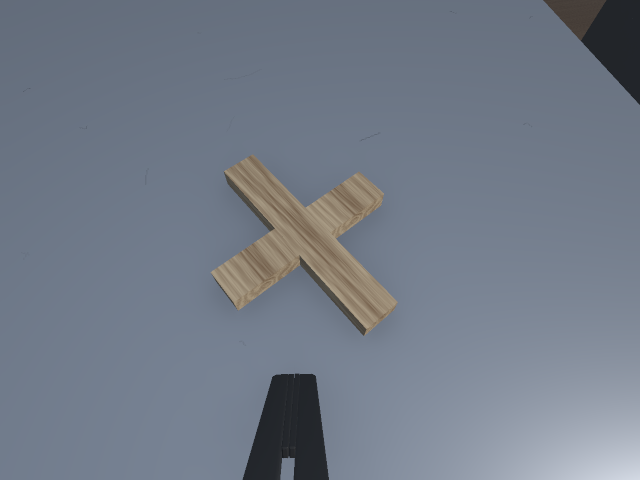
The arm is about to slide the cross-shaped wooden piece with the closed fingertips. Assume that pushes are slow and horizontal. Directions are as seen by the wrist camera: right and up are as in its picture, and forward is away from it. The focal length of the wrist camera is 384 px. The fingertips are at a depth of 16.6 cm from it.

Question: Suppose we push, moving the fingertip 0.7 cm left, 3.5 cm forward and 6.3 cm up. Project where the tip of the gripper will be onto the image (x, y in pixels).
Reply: (285, 234)

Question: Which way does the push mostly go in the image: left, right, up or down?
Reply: up

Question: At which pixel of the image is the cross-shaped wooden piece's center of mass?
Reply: (302, 236)

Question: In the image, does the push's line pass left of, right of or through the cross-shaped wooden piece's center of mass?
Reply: Left of it

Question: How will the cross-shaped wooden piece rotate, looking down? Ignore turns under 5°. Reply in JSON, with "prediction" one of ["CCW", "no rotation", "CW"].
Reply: {"prediction": "CW"}

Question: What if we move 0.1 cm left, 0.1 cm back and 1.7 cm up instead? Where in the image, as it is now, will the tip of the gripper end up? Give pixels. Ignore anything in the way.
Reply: (292, 338)

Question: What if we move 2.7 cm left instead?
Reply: (233, 377)

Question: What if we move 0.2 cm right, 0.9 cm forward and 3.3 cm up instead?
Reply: (301, 297)

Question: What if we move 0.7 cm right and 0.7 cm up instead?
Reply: (310, 361)

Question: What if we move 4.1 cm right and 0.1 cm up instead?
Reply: (388, 374)
